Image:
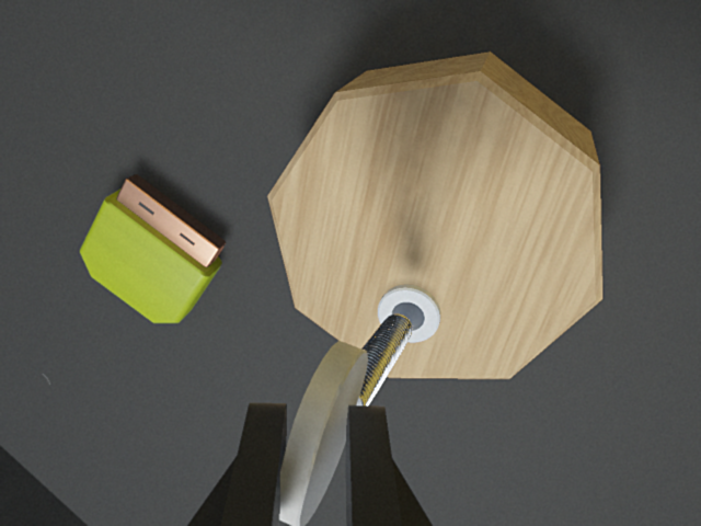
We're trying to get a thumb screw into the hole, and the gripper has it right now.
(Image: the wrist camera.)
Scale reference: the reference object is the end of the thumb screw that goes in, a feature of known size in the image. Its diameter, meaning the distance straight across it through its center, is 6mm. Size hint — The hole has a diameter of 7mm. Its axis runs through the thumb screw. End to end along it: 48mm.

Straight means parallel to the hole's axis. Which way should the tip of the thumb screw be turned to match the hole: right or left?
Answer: Left
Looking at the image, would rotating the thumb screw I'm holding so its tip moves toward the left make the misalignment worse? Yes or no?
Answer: No
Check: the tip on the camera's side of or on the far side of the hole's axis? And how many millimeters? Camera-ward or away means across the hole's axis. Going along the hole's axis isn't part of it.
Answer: 4 mm to the camera's side
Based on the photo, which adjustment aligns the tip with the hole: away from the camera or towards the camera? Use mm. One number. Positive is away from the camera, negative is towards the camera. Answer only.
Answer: 4
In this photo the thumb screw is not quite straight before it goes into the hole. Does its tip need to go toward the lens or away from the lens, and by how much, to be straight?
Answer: Toward the lens, 8°
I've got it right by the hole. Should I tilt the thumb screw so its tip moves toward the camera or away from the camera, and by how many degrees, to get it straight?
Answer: Tip toward the camera, 8°
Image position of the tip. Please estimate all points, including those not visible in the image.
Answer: (397, 327)
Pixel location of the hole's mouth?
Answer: (408, 316)
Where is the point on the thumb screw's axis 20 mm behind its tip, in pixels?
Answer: (365, 373)
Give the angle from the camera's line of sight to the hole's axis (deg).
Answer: 33
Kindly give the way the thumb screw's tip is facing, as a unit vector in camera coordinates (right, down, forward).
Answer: [0.32, -0.27, 0.91]
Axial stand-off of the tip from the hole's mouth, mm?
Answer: 12 mm
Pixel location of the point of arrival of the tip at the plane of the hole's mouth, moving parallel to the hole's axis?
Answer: (409, 297)
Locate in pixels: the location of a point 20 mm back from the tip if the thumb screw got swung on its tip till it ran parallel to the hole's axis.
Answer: (372, 393)
